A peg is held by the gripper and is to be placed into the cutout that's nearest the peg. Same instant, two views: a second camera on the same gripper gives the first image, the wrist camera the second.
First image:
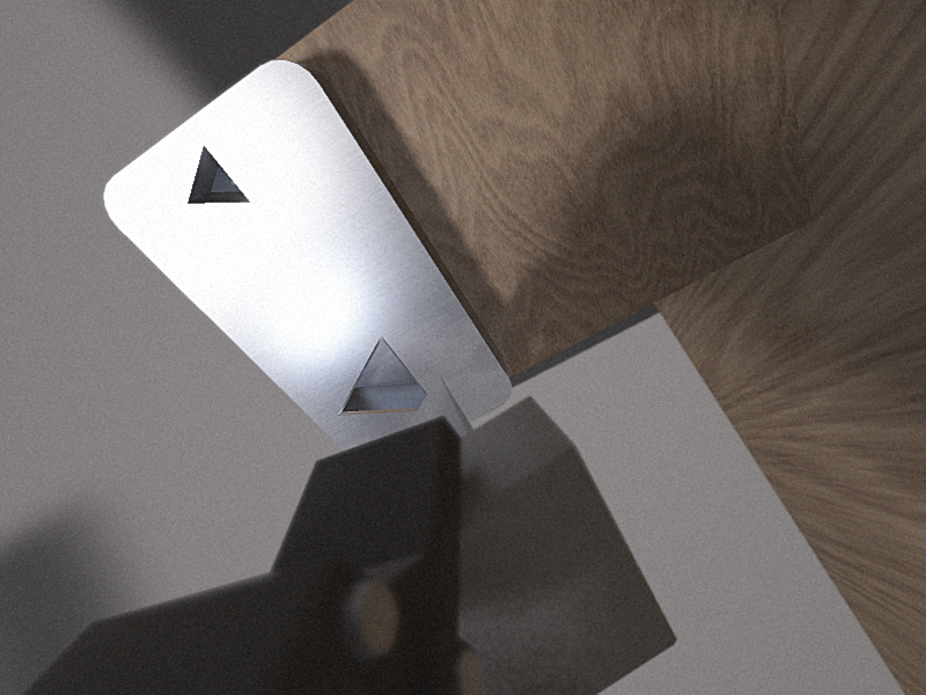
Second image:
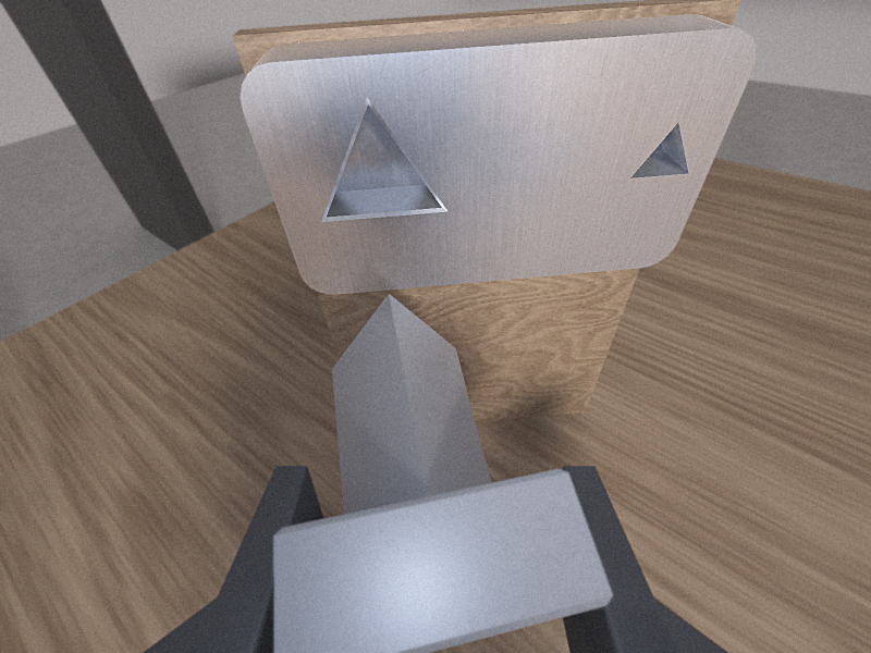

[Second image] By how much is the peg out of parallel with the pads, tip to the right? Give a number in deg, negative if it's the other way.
-11.7
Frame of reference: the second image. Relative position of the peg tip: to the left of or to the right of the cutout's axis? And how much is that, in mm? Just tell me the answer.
4.0 mm right
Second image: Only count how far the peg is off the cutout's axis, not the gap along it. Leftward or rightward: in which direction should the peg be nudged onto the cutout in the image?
Leftward
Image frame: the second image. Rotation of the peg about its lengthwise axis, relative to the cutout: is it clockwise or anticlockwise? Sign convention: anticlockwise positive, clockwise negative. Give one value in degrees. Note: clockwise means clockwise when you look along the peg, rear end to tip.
-3.0
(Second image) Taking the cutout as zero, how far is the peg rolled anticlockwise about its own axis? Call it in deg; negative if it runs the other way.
-3.0
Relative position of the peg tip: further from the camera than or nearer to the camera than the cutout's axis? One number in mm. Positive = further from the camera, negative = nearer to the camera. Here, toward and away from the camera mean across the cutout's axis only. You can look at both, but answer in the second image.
21.2
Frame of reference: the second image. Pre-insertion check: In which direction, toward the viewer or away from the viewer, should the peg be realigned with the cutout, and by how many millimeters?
Toward the viewer, 21.2 mm
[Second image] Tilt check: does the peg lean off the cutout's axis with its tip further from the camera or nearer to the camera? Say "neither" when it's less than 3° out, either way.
Nearer
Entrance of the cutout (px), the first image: x=386, y=388
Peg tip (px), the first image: x=438, y=440
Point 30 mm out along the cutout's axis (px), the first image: x=380, y=444
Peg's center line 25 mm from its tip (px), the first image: x=457, y=494
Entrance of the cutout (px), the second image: x=379, y=182
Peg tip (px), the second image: x=393, y=340
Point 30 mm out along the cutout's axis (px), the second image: x=377, y=240
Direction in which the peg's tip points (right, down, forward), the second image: [-0.20, -0.83, 0.52]
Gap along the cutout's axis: 42.9 mm
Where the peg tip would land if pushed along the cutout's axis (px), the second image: x=392, y=244
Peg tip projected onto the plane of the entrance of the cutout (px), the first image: x=434, y=359
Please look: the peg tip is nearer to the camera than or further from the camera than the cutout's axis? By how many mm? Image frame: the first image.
13.3 mm nearer
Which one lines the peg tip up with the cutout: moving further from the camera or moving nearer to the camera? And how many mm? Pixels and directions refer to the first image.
13.3 mm further
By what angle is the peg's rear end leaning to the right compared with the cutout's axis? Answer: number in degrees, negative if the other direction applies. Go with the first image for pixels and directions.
6.7
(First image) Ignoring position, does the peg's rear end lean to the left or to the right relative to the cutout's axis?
Right
